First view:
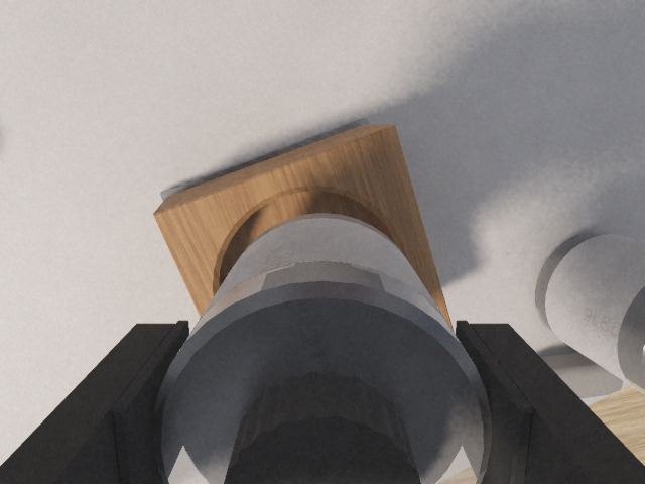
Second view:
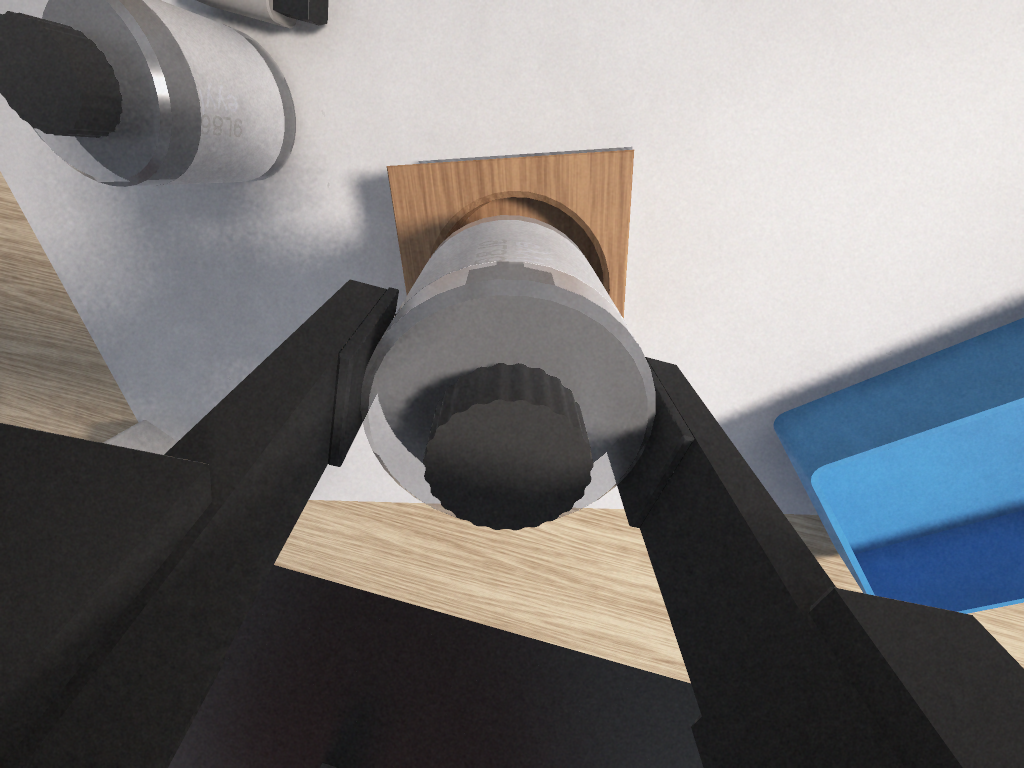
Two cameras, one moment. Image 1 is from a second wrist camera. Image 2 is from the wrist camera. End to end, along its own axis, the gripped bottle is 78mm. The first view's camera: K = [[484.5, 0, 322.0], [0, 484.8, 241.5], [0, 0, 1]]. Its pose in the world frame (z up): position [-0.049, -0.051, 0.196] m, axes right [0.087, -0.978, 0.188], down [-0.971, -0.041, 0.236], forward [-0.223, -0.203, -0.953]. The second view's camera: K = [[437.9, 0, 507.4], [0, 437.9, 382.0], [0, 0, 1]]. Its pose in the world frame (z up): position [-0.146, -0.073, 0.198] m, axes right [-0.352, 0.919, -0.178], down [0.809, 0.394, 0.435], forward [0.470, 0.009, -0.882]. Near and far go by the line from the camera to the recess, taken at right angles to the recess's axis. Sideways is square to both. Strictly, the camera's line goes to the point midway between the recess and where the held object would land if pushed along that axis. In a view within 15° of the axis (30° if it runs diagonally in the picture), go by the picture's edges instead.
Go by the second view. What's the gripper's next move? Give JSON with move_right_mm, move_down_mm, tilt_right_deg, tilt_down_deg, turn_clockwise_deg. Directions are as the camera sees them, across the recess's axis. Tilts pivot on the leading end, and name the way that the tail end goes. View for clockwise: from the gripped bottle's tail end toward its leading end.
{"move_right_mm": -0.9, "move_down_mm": -0.1, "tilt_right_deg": -10, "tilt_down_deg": -4, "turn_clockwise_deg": 0}
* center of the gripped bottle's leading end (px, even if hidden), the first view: x=322, y=306
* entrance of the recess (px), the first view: x=314, y=284
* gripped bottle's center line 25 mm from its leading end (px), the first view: x=322, y=342
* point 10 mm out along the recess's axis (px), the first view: x=319, y=294
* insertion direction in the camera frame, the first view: [-0.19, -0.24, 0.95]
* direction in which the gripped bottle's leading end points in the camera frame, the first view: [0.00, -0.23, 0.97]
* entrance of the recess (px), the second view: x=515, y=291
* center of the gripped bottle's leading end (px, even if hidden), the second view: x=508, y=307
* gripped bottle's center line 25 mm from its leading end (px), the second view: x=508, y=339
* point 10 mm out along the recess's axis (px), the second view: x=510, y=298
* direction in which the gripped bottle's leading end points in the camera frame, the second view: [0.00, -0.50, 0.87]
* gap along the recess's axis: 19.5 mm
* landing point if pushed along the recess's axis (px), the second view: x=517, y=291
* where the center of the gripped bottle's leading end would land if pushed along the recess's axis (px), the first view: x=311, y=284
